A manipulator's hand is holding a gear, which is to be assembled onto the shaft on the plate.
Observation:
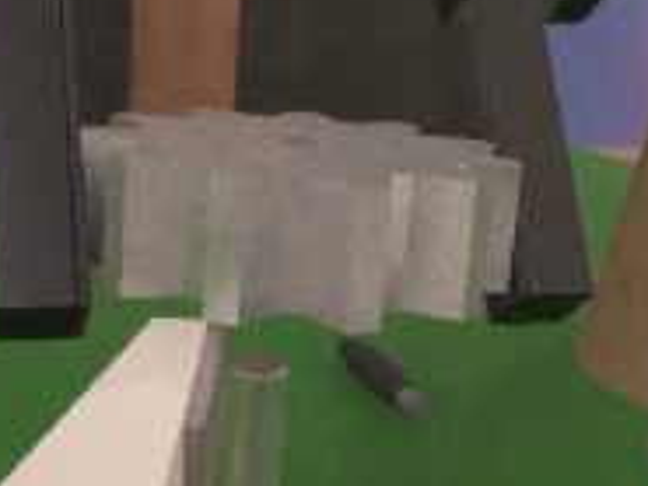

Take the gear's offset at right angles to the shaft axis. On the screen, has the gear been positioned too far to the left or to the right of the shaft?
It has been positioned too far to the right.
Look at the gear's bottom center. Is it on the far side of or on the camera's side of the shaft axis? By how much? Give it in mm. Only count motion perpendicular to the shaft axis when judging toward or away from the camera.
Camera's side, 1.5 mm
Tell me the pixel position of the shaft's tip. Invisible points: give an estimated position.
[258, 365]
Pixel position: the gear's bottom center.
[294, 265]
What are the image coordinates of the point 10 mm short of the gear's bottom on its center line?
[300, 181]
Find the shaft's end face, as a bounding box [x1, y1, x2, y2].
[233, 356, 282, 373]
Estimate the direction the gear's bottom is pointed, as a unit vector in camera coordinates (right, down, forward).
[-0.08, 0.96, 0.25]
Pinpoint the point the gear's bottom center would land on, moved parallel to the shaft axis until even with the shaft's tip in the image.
[287, 371]
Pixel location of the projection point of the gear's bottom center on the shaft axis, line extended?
[264, 260]
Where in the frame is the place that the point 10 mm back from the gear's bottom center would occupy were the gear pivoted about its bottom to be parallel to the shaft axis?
[300, 181]
